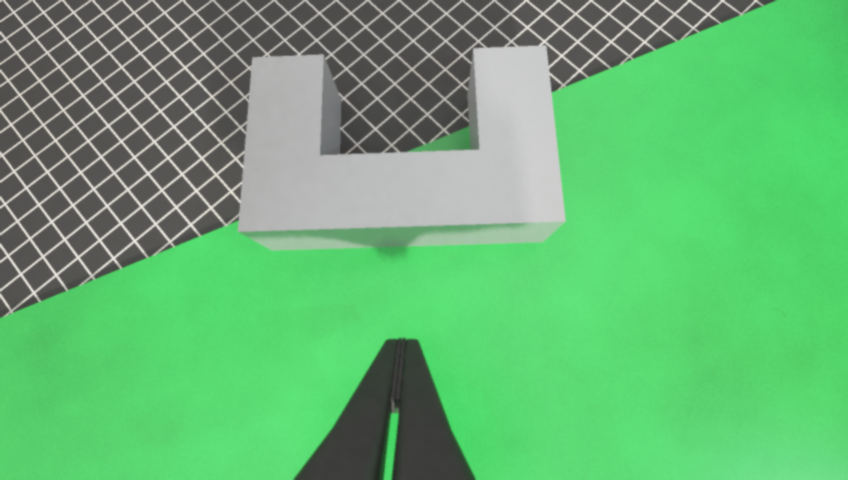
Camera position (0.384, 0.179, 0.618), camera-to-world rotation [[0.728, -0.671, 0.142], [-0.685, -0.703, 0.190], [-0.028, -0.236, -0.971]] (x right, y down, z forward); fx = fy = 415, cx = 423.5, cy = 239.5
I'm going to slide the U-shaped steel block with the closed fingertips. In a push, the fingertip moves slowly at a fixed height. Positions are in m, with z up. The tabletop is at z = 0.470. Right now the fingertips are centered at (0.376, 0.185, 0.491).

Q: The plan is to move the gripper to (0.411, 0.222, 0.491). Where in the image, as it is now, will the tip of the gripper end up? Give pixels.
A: (401, 183)

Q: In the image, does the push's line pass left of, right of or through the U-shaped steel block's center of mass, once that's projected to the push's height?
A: Through it

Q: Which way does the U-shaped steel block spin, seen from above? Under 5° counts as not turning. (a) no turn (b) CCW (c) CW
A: a
